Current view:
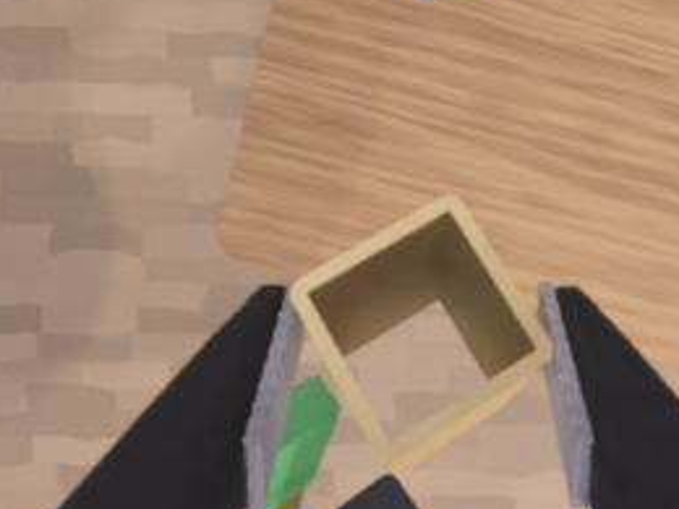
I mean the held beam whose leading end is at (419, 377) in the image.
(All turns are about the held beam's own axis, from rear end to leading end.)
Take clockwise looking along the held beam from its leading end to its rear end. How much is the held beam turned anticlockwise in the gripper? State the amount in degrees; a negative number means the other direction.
-32
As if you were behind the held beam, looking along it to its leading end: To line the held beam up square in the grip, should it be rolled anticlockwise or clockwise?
clockwise
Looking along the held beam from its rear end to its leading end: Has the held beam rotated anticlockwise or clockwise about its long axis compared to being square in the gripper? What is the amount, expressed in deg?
anticlockwise, 32°
